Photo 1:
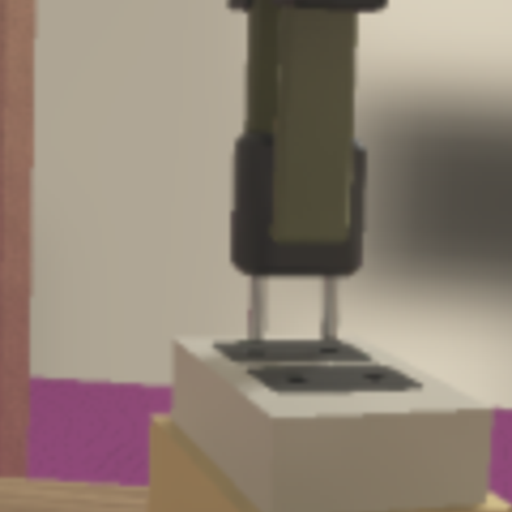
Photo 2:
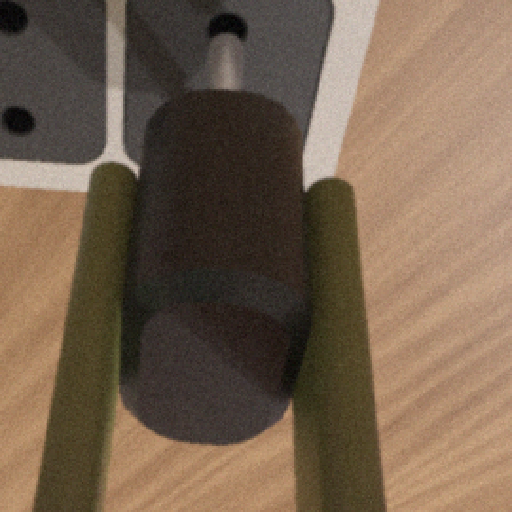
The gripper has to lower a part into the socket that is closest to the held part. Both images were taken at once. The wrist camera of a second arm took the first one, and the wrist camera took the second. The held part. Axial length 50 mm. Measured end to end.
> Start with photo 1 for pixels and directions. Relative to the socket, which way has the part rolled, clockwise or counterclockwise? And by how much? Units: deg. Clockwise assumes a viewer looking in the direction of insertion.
0.0°
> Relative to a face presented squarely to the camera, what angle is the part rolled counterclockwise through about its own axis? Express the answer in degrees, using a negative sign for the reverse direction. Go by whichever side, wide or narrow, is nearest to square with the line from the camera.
18.6
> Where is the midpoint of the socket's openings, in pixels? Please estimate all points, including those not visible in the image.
(291, 351)
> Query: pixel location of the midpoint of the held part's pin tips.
(292, 339)
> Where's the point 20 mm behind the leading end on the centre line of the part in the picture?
(296, 259)
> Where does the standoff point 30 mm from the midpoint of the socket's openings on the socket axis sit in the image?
(296, 230)
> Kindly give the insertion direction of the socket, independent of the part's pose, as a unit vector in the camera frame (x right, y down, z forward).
[-0.05, 0.99, 0.14]
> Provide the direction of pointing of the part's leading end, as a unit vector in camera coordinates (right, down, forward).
[-0.05, 0.99, 0.14]
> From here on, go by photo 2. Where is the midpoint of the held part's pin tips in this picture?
(219, 99)
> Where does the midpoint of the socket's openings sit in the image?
(219, 85)
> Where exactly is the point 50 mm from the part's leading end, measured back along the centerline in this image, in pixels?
(208, 378)
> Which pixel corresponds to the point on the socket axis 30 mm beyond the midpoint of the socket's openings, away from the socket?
(214, 229)
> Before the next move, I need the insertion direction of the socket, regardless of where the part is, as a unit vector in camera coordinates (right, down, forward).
[0.11, -0.76, 0.64]
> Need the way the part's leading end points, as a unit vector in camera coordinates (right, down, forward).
[0.11, -0.76, 0.64]
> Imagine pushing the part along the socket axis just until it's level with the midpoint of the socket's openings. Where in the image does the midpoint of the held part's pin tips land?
(219, 87)
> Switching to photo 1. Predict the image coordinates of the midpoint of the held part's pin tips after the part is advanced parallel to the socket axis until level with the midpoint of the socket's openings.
(292, 351)
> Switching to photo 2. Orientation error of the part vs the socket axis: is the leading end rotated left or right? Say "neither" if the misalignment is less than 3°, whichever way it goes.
neither
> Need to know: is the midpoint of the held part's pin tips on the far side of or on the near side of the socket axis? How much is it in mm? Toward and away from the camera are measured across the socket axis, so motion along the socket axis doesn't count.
far side, 0.3 mm
